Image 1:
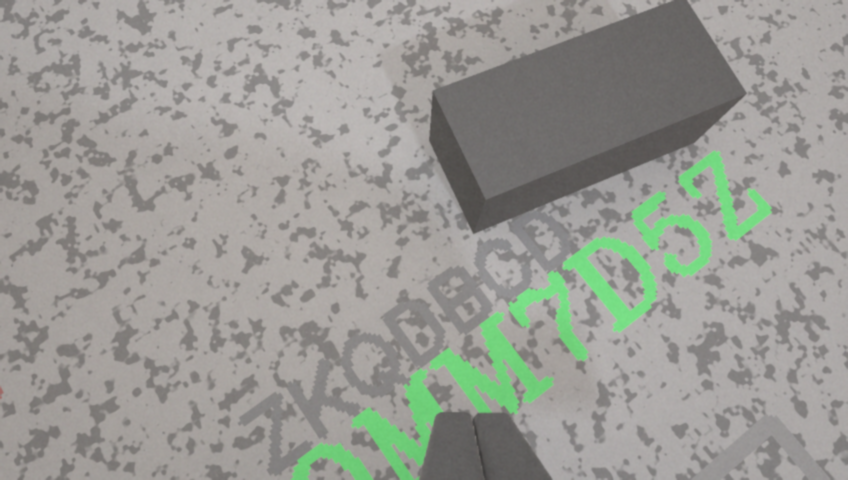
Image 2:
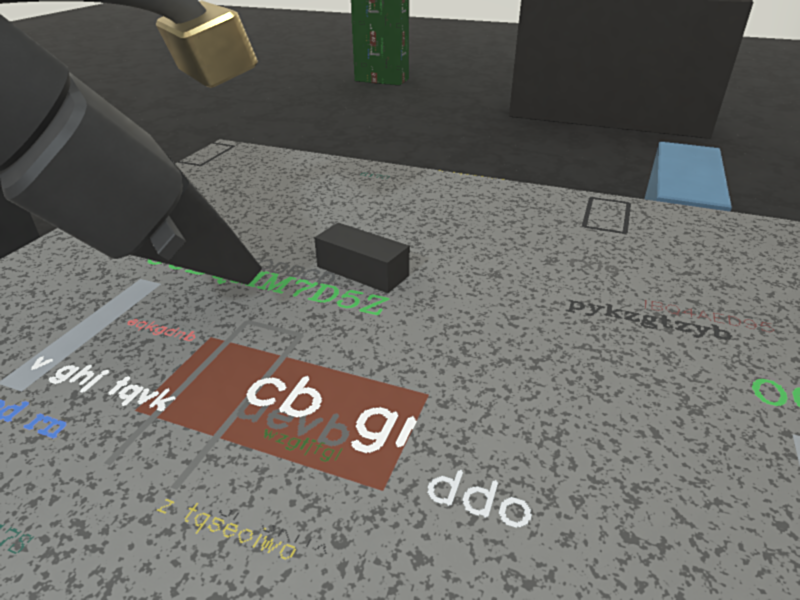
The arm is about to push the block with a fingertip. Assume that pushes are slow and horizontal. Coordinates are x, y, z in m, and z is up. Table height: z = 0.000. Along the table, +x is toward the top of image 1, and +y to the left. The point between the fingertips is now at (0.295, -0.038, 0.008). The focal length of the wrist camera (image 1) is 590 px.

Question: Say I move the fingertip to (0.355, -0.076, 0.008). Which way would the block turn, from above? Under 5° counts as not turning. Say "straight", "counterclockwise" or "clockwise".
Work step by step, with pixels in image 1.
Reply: The push goes from (470, 439) to (662, 108).
In image 1, it goes mostly up.
The center of mass is at (575, 119). Projected to the push's height, it's at (572, 123).
The push's line passes right of the center of mass.
Pushing up, right of the center of mass, turns it counterclockwise.
Answer: counterclockwise

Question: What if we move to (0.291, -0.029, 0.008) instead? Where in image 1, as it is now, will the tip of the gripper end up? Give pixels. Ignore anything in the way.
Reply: (414, 465)
